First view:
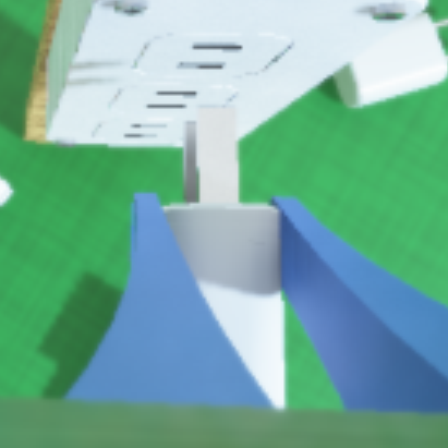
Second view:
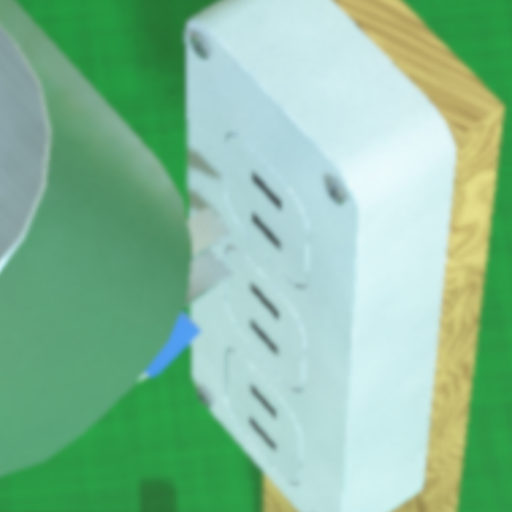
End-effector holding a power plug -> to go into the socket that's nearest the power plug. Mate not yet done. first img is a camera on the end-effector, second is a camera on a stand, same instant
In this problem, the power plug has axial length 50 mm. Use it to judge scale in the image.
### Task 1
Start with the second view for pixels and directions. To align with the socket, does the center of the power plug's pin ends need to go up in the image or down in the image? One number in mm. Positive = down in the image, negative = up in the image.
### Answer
0

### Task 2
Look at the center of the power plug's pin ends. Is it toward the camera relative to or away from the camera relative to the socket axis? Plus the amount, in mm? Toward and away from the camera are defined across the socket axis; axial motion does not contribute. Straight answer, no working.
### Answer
0 mm
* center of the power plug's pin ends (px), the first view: (208, 113)
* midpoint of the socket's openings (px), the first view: (208, 56)
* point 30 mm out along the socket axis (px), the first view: (209, 232)
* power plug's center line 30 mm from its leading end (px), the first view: (211, 292)
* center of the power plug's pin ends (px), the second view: (220, 241)
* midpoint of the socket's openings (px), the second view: (266, 211)
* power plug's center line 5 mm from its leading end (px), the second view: (197, 256)
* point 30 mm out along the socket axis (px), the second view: (125, 301)
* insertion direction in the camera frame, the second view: [0.79, -0.51, 0.35]
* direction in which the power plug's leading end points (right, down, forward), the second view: [0.78, -0.52, 0.36]
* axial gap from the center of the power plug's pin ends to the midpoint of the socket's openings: 10 mm
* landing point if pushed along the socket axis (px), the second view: (266, 211)
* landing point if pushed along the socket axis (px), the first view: (208, 57)

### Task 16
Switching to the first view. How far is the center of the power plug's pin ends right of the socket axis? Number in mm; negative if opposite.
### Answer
0

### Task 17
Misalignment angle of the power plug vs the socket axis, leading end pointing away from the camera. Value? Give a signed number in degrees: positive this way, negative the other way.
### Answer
0

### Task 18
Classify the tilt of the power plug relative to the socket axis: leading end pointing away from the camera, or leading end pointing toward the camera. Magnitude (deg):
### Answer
0°
